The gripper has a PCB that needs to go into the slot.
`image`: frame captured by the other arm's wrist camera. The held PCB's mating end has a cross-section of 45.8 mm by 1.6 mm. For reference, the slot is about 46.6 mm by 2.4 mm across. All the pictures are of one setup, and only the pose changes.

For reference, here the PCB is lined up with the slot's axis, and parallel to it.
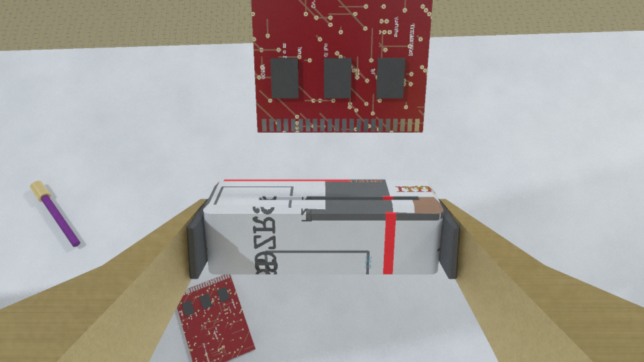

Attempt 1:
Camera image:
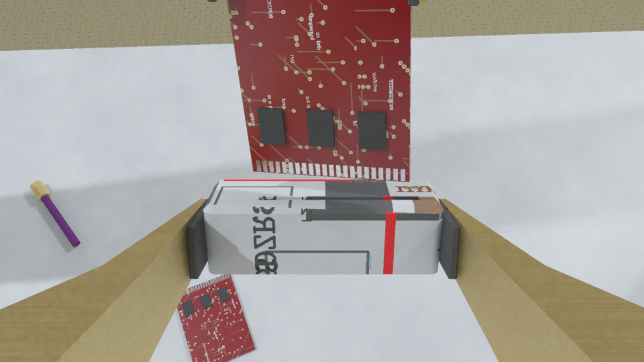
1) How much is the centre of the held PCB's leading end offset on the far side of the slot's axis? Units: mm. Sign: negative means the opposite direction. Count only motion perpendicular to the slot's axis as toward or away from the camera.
-1

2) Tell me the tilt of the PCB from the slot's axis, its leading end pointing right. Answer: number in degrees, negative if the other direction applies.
+4

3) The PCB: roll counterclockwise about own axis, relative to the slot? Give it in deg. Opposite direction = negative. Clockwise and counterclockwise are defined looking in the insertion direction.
-15

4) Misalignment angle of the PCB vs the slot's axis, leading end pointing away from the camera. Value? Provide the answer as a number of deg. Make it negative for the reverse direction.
+7
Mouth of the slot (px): [339, 197]
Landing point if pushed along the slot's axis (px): [328, 199]
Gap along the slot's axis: 7 mm

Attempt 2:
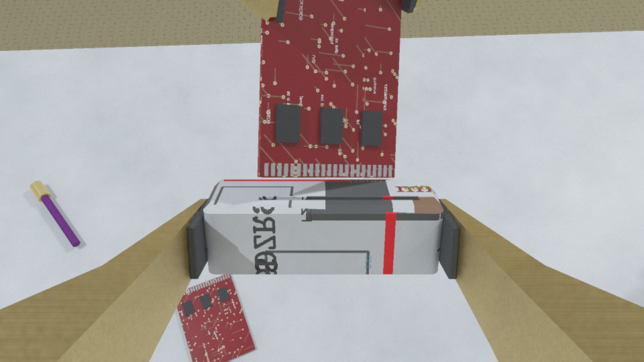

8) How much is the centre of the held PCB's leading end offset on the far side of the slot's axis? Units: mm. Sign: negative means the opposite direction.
+5

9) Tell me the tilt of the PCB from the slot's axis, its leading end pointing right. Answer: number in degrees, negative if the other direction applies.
-1

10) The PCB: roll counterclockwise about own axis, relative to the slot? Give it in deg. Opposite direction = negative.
+28

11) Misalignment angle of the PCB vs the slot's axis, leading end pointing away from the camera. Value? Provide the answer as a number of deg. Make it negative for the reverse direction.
-19
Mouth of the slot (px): [339, 197]
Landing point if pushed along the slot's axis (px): [330, 191]
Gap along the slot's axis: 4 mm

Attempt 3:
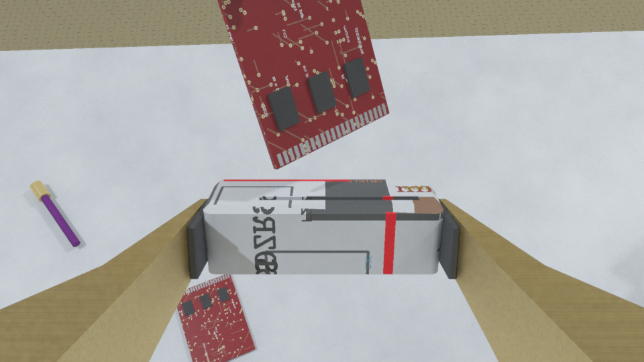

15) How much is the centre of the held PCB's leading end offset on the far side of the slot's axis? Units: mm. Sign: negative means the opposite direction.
+12

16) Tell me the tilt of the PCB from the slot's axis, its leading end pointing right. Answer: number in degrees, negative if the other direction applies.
+16

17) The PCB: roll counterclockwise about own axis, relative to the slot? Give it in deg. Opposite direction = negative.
+39

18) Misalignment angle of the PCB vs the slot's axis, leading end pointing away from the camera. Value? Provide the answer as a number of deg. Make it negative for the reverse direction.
-3
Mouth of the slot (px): [339, 197]
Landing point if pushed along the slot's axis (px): [335, 182]
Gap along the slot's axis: 14 mm

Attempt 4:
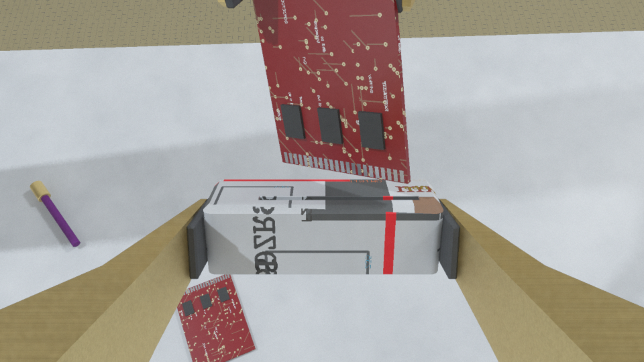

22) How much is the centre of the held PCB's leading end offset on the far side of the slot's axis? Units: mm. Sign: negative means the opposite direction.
+8

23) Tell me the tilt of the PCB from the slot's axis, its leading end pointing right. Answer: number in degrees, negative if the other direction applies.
+8

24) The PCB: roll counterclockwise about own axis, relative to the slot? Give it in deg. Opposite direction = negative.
-36

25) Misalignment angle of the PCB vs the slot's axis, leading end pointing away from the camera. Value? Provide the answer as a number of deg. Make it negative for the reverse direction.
+4
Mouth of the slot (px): [339, 197]
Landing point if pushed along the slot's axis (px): [341, 187]
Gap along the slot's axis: 5 mm

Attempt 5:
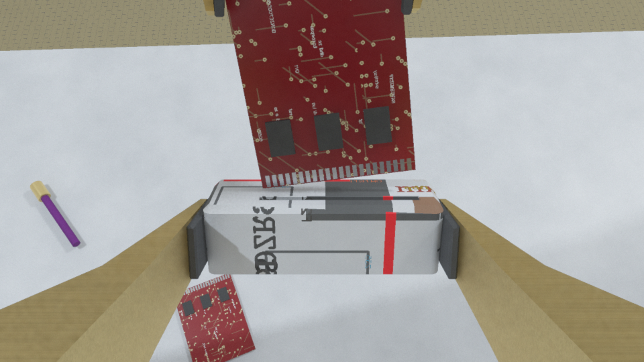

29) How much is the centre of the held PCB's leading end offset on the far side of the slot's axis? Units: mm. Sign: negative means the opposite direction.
+5

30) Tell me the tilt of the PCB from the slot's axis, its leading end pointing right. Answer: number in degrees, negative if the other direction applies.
+8

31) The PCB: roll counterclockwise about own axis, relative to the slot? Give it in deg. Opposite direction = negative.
-1

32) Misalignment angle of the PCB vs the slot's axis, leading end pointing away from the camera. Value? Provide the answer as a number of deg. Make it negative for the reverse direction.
+1
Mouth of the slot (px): [339, 197]
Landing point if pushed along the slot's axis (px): [338, 190]
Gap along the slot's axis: 4 mm

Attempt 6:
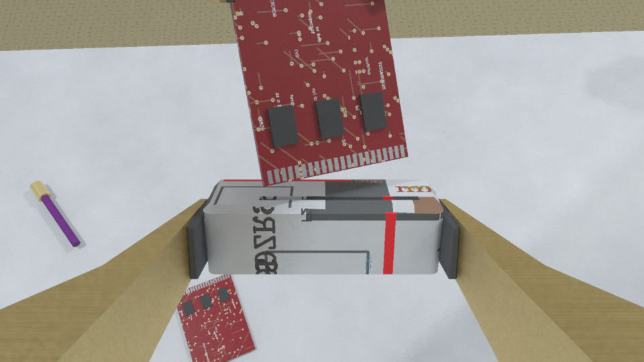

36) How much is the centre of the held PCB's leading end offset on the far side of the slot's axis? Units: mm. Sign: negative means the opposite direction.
0

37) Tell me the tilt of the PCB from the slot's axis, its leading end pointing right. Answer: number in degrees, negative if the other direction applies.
+10

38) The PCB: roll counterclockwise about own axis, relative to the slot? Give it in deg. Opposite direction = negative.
+25

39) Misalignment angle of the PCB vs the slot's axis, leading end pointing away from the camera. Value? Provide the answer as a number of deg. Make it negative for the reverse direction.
-16
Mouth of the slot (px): [339, 197]
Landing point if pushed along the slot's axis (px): [339, 197]
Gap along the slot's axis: 8 mm

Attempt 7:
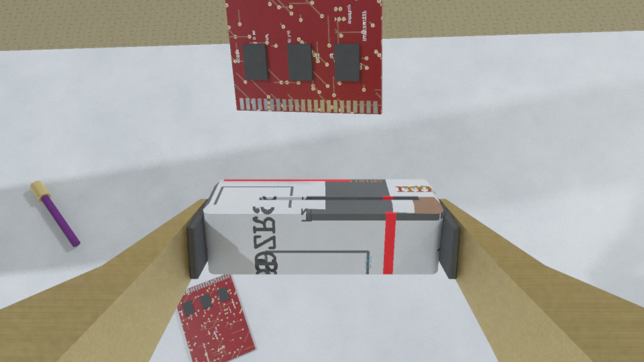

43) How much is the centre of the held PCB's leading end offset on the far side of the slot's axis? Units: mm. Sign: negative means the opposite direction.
+16

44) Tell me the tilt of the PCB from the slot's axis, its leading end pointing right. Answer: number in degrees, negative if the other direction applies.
+2

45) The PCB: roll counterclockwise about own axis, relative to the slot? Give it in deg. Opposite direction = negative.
-16

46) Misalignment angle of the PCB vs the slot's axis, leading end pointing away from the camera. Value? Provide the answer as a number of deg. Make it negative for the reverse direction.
0
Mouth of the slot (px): [339, 197]
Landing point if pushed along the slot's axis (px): [307, 178]
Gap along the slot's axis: 22 mm
